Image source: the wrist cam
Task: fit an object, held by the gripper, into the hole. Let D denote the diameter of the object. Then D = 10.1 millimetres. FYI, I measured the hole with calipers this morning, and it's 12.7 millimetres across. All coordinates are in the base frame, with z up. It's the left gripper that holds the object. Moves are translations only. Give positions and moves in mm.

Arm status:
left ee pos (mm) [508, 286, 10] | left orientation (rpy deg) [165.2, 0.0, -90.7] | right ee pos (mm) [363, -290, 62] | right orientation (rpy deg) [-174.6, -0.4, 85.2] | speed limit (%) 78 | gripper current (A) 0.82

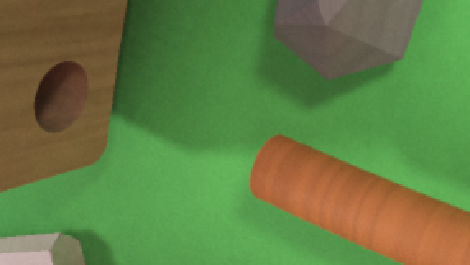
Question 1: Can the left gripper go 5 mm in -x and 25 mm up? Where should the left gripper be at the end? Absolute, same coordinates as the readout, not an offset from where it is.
[503, 286, 35]
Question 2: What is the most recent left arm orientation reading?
[165.2, 0.0, -90.7]
